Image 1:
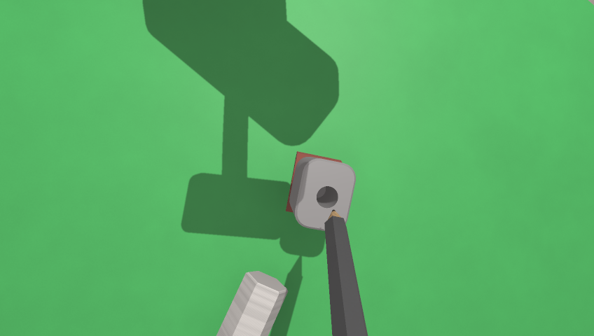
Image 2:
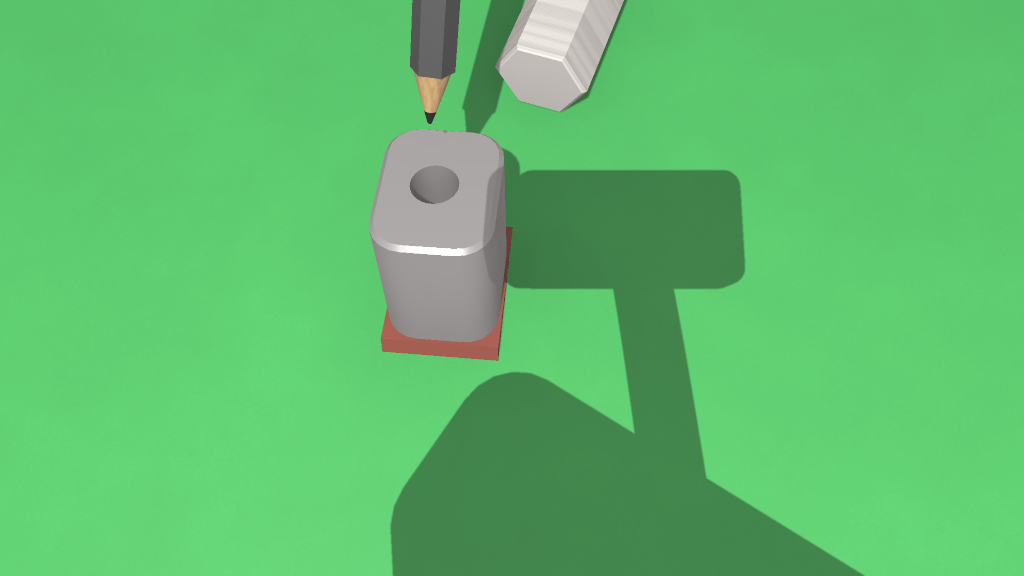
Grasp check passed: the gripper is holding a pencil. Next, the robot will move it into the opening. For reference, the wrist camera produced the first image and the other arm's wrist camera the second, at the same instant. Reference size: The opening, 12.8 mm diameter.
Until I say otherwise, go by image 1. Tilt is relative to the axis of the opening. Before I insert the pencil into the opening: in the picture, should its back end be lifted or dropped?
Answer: Lifted
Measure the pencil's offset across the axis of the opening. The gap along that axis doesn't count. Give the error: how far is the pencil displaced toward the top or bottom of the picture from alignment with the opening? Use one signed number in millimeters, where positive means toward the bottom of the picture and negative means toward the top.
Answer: +3.8 mm
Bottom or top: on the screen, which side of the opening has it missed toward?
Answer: bottom
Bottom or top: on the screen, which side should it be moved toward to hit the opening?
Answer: top
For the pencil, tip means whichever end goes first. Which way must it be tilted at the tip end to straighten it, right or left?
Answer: left
